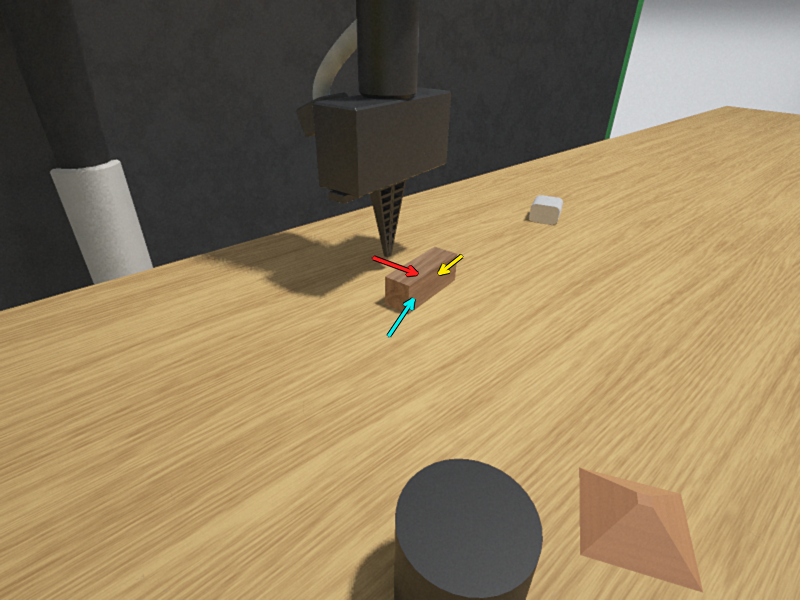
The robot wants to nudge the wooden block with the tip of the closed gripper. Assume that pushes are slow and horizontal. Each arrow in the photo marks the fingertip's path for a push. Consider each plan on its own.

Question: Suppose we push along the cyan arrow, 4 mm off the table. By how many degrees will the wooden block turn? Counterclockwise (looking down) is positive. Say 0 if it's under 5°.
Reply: 0

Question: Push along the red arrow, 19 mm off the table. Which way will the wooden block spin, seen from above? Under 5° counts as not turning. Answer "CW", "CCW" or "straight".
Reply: CCW
